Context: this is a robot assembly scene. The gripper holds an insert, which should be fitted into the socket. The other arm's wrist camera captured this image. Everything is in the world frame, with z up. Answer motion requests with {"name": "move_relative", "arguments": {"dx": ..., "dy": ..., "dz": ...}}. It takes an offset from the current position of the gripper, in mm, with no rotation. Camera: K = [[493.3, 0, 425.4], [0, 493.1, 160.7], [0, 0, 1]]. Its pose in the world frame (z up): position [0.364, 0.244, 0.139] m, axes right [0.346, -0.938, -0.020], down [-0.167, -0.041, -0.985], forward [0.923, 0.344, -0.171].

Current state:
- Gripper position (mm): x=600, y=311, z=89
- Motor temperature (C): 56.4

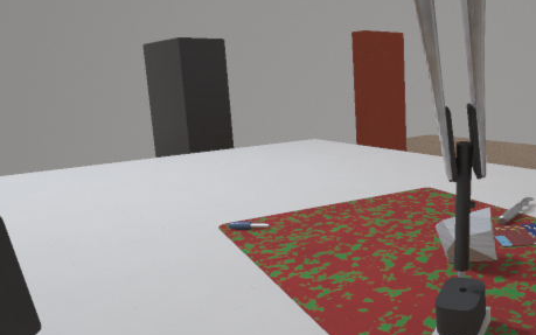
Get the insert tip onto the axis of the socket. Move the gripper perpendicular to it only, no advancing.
{"name": "move_relative", "arguments": {"dx": -1, "dy": -1, "dz": 0}}
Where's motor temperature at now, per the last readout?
56.4 C
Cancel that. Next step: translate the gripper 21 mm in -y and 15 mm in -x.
{"name": "move_relative", "arguments": {"dx": -15, "dy": -21, "dz": 0}}
